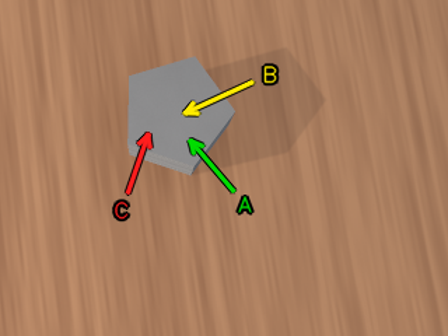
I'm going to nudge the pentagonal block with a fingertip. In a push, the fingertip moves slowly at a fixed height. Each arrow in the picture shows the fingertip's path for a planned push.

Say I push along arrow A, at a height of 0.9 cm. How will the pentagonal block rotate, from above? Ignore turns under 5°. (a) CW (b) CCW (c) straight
c
